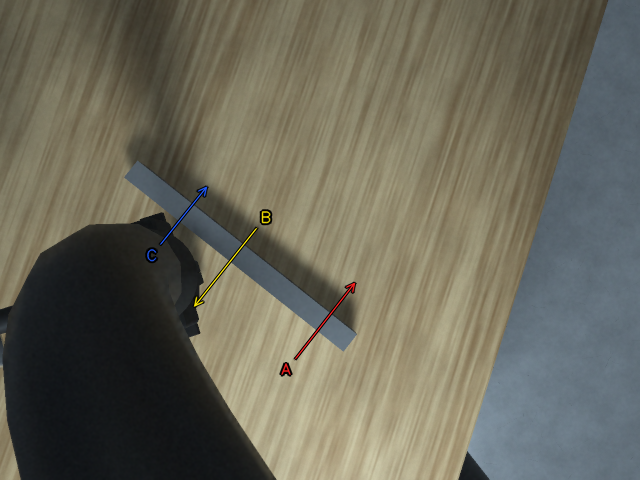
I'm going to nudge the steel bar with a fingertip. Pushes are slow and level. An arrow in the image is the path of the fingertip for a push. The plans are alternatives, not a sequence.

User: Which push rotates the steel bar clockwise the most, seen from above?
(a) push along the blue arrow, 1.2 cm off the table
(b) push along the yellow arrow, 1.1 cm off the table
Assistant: (a)
